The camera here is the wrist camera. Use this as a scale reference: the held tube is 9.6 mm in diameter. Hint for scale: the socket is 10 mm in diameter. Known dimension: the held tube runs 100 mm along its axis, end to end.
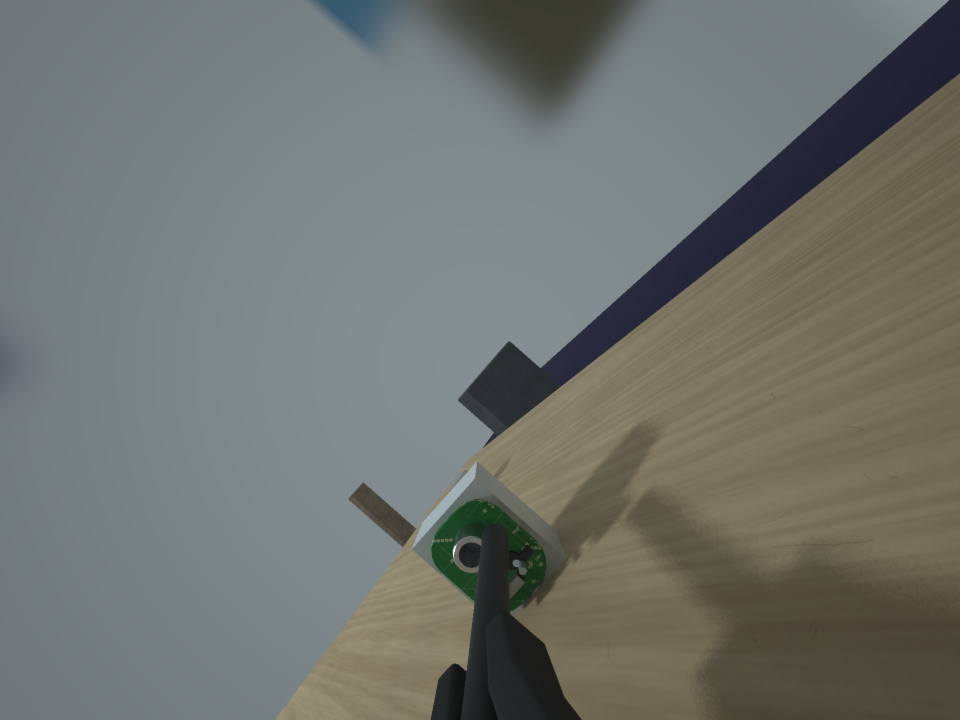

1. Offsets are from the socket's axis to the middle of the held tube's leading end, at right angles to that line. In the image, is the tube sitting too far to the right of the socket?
Yes
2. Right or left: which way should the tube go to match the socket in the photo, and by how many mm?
Left, 8.7 mm
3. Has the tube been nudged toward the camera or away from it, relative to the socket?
Toward it
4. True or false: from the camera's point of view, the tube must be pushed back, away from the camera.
True
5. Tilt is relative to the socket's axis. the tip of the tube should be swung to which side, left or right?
left
